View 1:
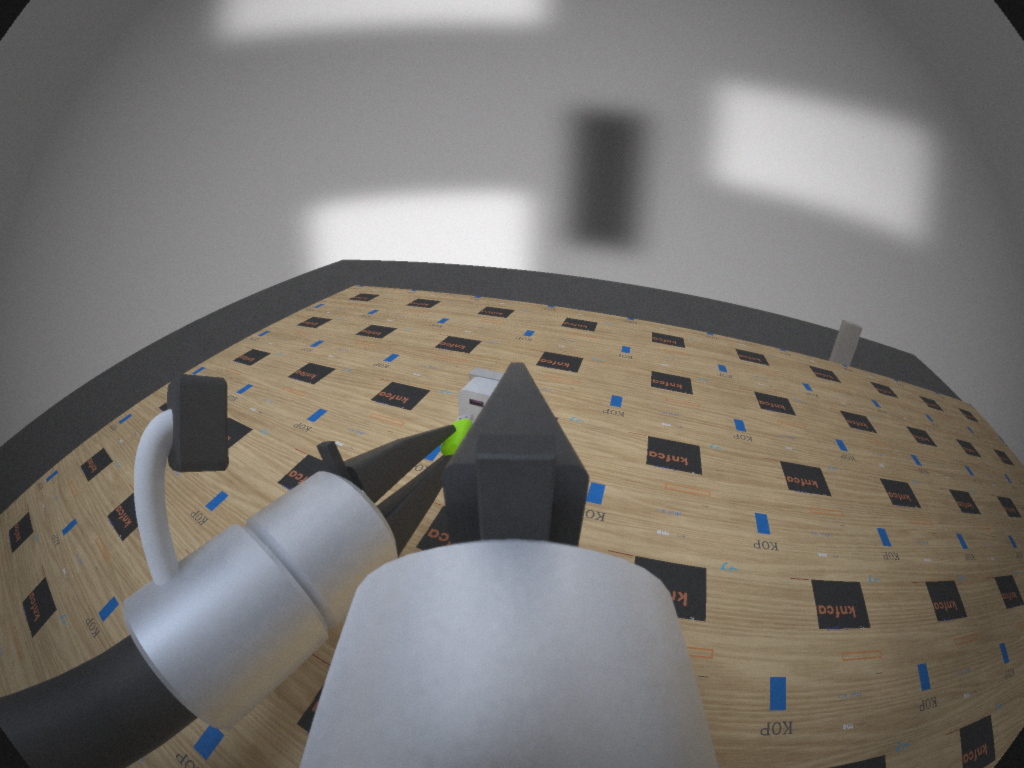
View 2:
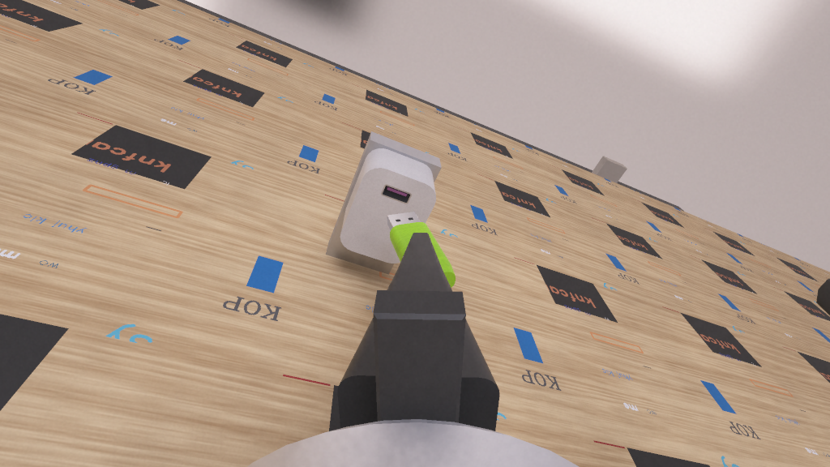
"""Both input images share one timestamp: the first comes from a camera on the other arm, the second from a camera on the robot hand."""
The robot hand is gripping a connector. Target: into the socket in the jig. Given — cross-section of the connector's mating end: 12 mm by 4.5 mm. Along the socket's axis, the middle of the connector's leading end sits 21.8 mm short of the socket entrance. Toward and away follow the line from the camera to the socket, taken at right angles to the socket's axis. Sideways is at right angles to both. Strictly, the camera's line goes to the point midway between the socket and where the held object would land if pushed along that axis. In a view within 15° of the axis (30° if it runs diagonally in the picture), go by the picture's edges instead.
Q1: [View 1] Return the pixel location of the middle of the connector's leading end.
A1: (466, 416)

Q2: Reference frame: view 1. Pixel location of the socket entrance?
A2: (476, 403)

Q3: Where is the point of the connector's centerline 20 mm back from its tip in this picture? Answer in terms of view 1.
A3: (459, 430)

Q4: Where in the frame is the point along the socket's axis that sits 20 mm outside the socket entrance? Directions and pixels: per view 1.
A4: (465, 415)

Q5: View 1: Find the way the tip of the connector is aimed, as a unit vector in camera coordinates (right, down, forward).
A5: [0.14, -0.40, 0.90]

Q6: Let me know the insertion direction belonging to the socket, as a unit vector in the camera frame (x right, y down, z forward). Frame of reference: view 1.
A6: [0.36, -0.46, 0.81]

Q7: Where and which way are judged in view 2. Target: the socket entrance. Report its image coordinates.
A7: (396, 194)

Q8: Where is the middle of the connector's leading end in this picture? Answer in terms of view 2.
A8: (400, 217)

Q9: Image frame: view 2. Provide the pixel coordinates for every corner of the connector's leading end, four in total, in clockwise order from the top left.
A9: (386, 215), (414, 211), (414, 220), (387, 224)

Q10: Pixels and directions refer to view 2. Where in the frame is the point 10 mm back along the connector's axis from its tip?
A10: (407, 229)

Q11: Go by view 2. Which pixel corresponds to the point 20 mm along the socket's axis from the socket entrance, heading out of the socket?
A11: (396, 215)

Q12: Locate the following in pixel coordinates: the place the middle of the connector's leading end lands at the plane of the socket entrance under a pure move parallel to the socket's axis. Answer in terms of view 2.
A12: (400, 194)

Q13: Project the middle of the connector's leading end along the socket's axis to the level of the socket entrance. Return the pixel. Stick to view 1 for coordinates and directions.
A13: (478, 402)

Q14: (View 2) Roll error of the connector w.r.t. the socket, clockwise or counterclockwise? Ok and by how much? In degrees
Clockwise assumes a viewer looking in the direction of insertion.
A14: 23 degrees counterclockwise

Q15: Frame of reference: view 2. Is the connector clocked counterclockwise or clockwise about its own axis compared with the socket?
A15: counterclockwise

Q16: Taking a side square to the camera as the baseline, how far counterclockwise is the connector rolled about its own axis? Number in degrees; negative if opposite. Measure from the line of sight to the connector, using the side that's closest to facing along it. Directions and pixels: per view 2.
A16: -24

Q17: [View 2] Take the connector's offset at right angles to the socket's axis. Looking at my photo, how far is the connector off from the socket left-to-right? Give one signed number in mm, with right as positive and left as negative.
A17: +2.0 mm

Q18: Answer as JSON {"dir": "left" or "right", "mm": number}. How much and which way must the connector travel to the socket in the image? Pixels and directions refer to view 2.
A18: {"dir": "left", "mm": 2.0}

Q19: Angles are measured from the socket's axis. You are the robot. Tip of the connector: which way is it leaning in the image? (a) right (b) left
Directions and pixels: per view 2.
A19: b

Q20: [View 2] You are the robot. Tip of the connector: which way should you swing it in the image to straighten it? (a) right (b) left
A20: a
